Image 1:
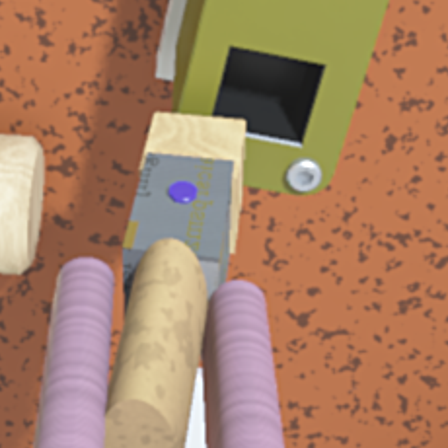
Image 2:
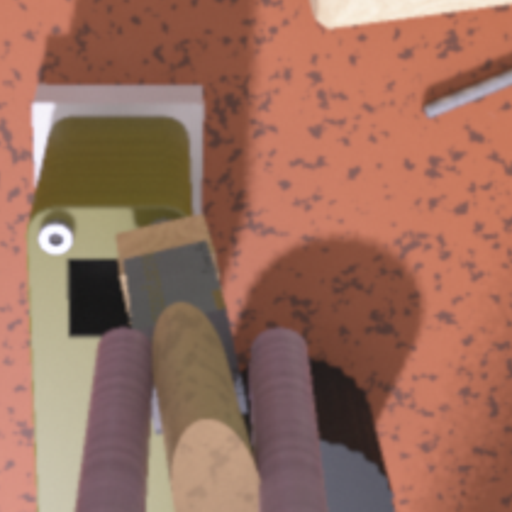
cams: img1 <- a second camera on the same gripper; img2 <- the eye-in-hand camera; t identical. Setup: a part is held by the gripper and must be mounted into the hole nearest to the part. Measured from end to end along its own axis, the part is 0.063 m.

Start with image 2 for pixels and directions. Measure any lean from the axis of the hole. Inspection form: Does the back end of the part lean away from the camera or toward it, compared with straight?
The back end leans 5.8° toward the camera.
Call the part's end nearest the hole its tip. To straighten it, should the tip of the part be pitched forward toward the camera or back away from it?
The tip should be pitched forward toward the camera.
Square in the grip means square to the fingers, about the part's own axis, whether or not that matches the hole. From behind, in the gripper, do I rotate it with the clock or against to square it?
with
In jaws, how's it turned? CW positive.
-10.6°
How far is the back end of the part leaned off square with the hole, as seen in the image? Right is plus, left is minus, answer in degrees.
5.4°
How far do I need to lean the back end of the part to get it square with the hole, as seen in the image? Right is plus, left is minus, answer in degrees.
-5.4°
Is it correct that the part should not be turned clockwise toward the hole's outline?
No
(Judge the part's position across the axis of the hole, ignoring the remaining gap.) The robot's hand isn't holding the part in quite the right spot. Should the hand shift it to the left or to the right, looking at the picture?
It should shift it to the left.
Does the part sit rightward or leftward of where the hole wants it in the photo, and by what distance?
Rightward, 9.2 mm
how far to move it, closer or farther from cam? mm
farther, 10.9 mm
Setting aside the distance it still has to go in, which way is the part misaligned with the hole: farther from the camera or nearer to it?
Nearer
